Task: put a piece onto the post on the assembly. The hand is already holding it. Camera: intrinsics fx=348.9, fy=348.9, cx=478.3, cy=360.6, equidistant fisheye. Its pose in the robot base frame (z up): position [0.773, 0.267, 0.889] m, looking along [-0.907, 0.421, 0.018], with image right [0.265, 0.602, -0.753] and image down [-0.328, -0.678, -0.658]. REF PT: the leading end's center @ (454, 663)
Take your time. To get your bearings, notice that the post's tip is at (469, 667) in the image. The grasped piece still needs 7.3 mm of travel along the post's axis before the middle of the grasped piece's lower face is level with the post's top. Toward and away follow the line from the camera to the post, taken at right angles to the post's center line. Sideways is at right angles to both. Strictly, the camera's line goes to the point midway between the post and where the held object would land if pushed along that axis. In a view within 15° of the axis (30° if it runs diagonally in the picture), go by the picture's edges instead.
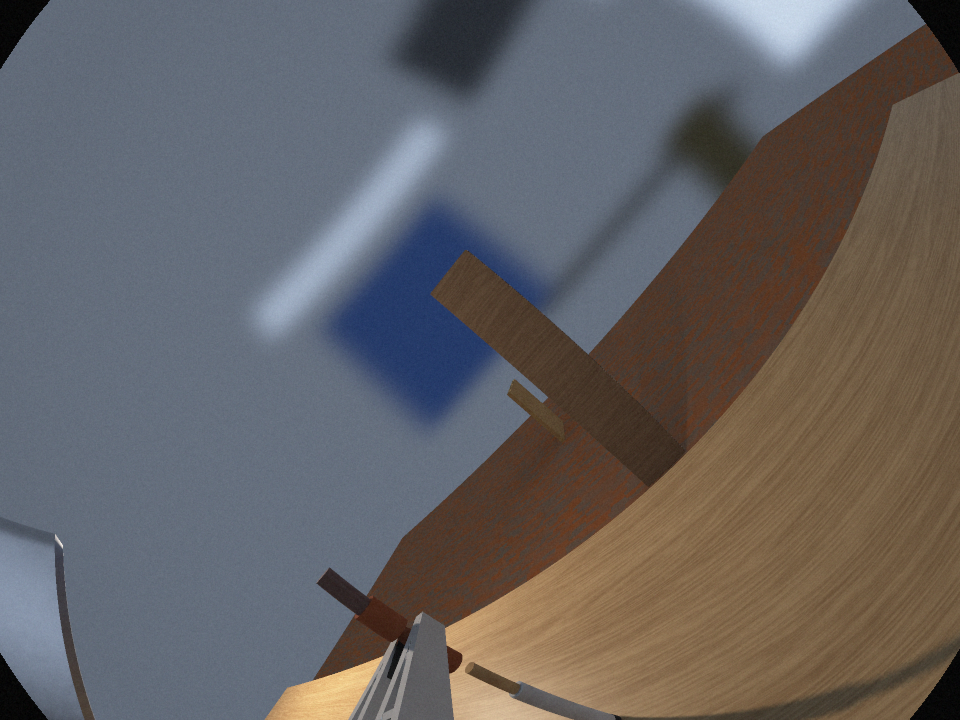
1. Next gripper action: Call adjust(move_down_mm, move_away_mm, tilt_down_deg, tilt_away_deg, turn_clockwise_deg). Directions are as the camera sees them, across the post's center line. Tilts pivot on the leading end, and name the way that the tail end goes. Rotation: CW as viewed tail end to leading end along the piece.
adjust(-1.4, 1.7, 0, 0, 0)
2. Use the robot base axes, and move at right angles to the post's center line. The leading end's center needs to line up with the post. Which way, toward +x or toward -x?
-x
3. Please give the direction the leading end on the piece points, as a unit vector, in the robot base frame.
[0.00, 0.01, -1.00]
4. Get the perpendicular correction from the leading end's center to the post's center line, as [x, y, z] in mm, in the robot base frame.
[-2.1, 0.8, 0.0]
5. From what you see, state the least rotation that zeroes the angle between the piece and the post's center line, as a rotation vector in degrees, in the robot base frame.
[0, 0, 0]
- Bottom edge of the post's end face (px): (465, 672)
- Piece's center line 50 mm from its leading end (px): (343, 591)
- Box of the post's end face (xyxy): [464, 661, 474, 673]
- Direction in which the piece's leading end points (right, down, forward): [0.76, 0.65, -0.02]
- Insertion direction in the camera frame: [0.75, 0.66, -0.02]
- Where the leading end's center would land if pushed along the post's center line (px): (469, 671)
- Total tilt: 0 degrees
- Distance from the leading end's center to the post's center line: 2.2 mm
